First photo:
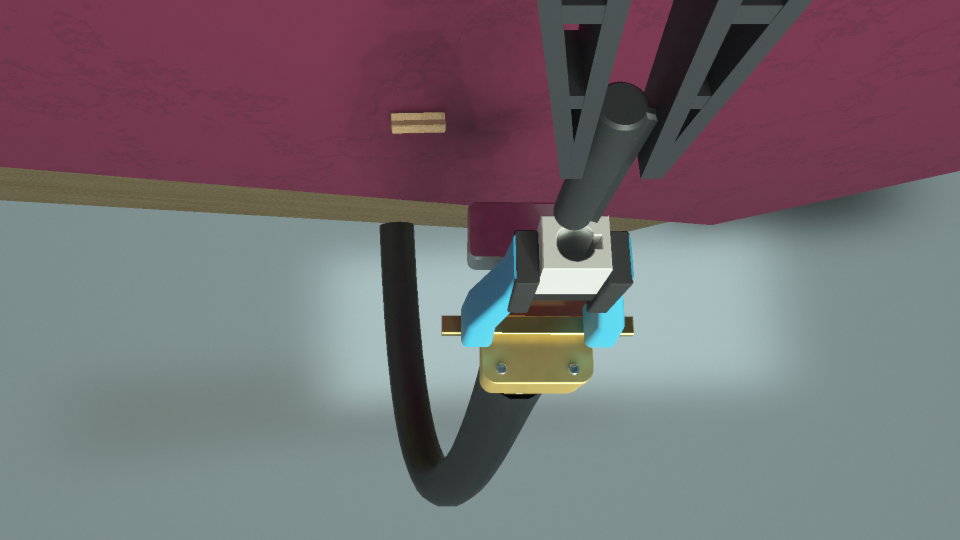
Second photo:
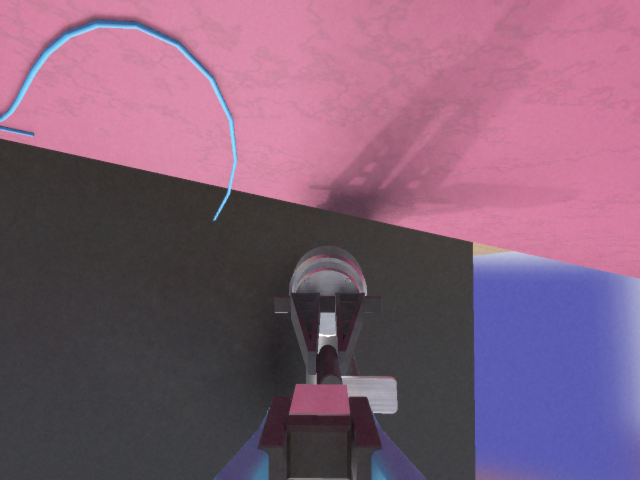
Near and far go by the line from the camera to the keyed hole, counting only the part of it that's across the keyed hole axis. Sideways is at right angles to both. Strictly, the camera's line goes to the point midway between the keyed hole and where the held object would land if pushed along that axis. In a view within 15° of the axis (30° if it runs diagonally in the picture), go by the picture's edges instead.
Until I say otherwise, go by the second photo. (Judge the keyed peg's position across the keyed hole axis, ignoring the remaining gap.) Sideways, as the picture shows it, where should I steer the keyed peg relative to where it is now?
Further left
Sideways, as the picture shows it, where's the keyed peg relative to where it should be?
Too far right
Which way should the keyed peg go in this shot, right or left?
It should go left.
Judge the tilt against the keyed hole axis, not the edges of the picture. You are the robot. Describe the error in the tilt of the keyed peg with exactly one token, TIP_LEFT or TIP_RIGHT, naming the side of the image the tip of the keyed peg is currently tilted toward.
TIP_RIGHT
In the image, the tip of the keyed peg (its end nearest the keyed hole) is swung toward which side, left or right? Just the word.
right
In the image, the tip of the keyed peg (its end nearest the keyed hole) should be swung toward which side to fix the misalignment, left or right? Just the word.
left
